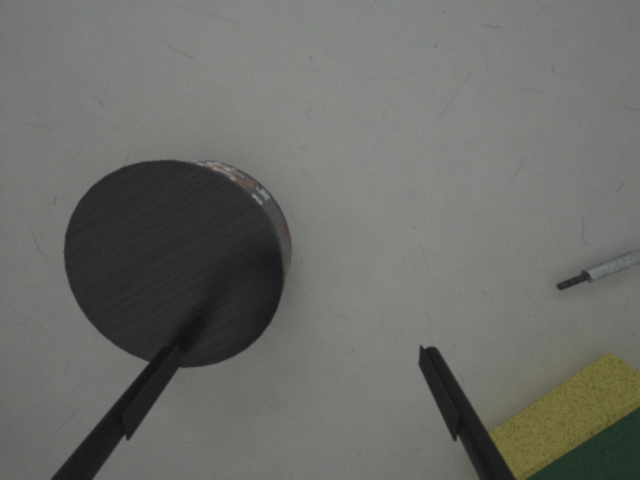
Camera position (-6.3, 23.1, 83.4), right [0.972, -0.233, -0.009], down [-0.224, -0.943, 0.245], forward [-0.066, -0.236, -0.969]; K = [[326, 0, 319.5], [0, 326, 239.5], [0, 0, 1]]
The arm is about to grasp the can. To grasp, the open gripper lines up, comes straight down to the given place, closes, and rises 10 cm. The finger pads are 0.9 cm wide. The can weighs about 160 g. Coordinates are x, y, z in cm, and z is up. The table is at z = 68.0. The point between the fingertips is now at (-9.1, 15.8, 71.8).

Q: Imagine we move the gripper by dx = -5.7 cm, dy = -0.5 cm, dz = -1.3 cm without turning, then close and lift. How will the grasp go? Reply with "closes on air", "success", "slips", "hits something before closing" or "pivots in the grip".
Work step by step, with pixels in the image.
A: Open fingertips: (78, 373) and (288, 373)
Their height above the table: 2.4 cm
Way in: clear.
Between the pads: nothing. They close 0.6 cm to the side of it.
Answer: closes on air
